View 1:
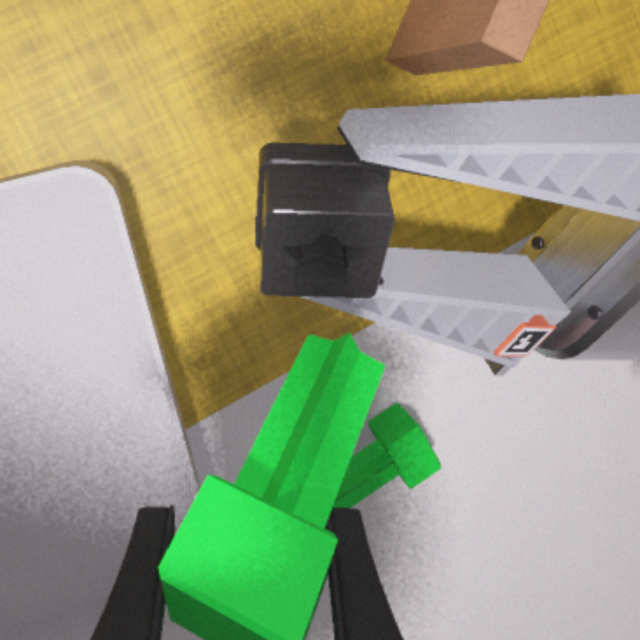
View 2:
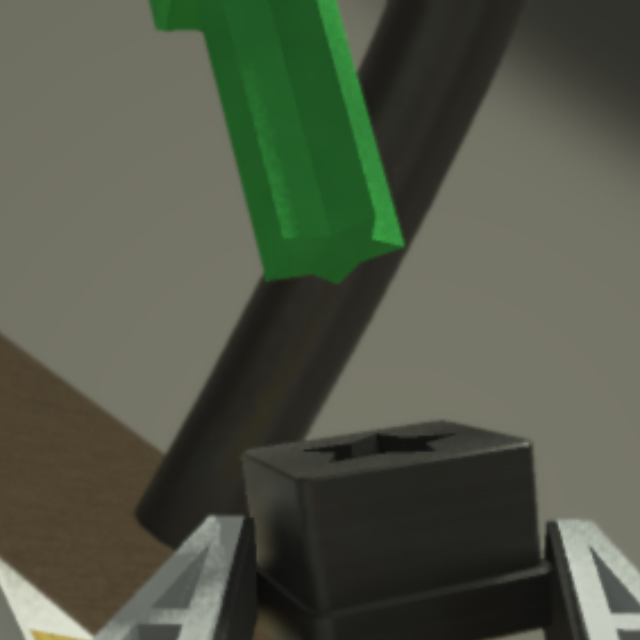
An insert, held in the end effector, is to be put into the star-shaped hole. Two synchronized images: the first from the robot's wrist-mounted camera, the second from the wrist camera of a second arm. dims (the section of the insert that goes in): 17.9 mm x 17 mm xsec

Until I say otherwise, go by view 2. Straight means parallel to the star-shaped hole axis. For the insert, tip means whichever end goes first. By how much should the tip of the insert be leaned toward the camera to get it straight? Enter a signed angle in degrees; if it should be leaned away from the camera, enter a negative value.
-23.7°

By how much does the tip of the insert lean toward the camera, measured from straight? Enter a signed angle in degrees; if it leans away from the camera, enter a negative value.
23.7°

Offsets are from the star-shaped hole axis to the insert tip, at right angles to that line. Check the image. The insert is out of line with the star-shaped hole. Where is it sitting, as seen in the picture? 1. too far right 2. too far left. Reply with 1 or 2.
2

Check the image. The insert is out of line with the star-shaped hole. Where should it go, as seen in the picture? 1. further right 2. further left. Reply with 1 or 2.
1

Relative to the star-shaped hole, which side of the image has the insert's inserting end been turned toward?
Right

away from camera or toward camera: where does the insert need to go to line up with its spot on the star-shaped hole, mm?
away from camera, 4.6 mm
